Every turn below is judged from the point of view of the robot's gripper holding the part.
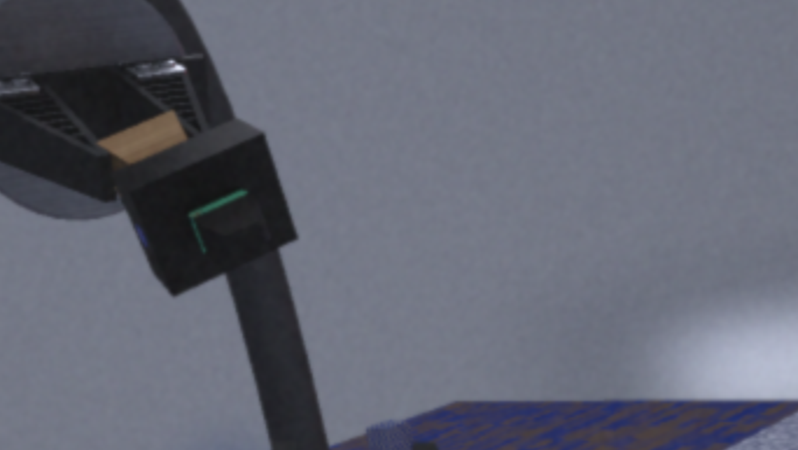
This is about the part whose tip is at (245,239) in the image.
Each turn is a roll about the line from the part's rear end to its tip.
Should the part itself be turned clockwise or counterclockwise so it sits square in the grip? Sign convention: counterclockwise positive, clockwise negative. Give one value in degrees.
15
